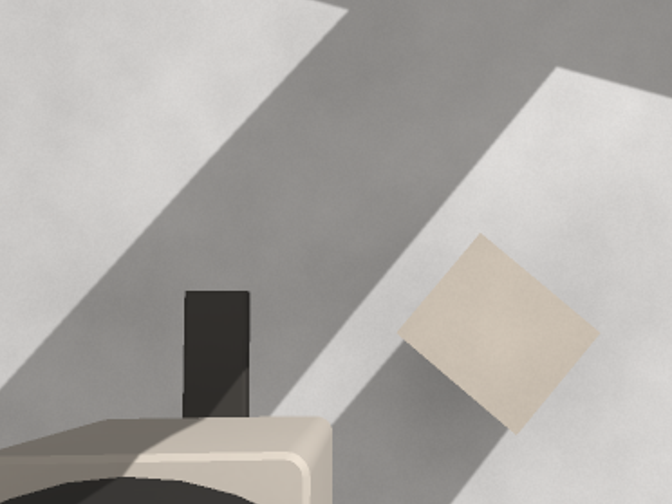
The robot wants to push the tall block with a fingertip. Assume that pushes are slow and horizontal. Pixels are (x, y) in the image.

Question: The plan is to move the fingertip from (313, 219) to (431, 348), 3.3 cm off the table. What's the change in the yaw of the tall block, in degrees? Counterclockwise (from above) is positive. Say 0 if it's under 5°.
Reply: 31
